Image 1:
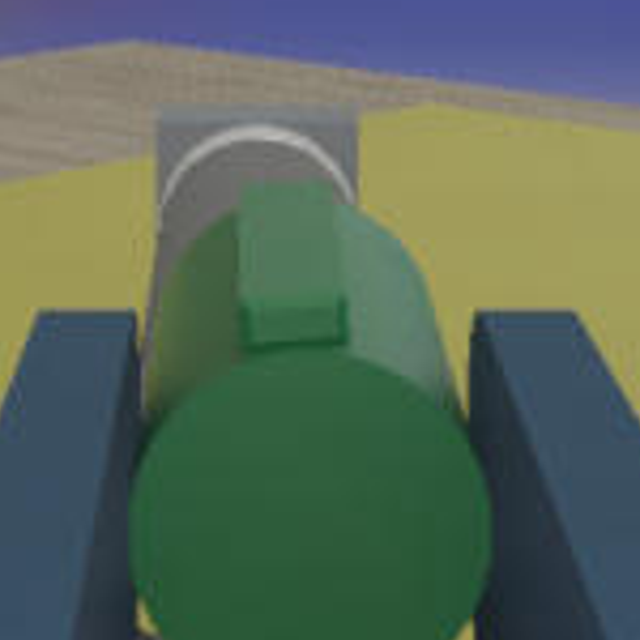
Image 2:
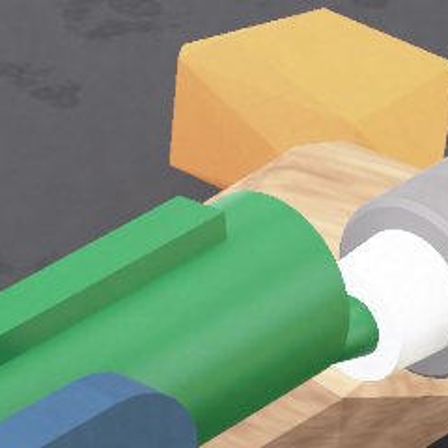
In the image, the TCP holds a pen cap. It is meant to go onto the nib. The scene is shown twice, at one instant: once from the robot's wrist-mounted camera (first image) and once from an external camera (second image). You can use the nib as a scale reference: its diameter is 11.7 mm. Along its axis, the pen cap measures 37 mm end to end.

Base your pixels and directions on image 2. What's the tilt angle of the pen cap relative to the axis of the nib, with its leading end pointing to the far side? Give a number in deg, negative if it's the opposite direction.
0
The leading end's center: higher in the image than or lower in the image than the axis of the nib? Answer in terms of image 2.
higher
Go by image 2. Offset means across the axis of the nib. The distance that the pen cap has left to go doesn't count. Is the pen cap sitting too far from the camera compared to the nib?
No
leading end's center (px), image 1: (295, 335)
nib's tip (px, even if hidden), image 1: (261, 476)
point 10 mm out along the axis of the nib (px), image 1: (262, 526)
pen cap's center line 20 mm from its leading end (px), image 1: (302, 428)
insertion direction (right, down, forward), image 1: [0.00, 0.00, 1.00]
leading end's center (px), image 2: (274, 283)
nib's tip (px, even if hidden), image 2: (314, 348)
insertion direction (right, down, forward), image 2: [0.70, -0.42, 0.58]
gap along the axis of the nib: 7.4 mm
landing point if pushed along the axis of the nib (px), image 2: (333, 249)
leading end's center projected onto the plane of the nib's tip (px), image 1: (293, 306)
